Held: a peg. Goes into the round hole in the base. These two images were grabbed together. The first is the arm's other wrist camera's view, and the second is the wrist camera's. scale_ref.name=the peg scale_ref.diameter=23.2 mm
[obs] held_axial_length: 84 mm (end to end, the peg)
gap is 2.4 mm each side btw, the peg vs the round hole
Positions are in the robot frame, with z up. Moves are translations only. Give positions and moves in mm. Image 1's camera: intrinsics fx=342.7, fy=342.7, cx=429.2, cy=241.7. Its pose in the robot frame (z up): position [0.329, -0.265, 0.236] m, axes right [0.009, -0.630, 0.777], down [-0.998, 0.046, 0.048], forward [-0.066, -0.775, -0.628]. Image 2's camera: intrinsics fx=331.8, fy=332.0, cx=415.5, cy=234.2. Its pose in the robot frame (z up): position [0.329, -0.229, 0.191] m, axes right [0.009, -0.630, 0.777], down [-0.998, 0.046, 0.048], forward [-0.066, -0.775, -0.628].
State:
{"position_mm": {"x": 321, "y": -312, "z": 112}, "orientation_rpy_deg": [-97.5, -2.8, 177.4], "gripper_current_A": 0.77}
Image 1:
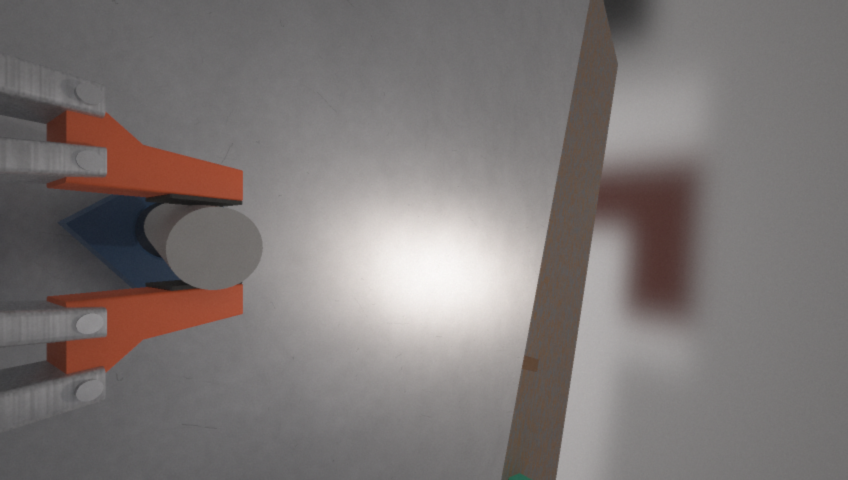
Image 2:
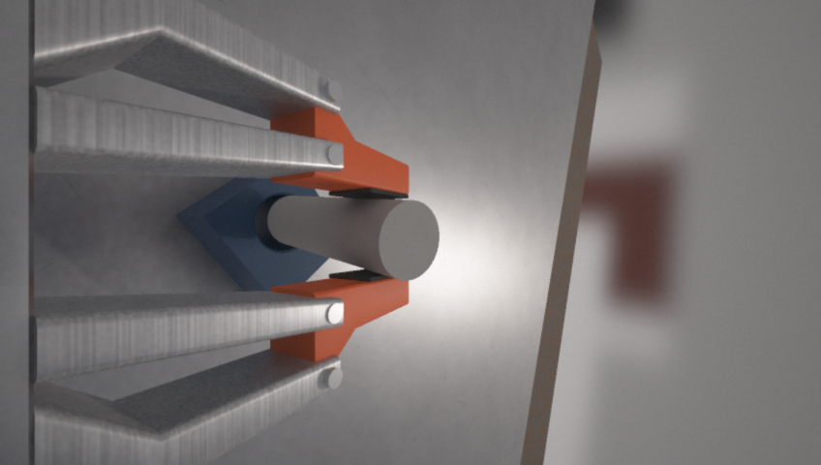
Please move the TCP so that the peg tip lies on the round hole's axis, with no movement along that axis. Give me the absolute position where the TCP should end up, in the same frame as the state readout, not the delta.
{"x": 320, "y": -313, "z": 112}

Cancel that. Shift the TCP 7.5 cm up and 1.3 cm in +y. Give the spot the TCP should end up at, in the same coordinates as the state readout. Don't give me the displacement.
{"x": 321, "y": -299, "z": 187}
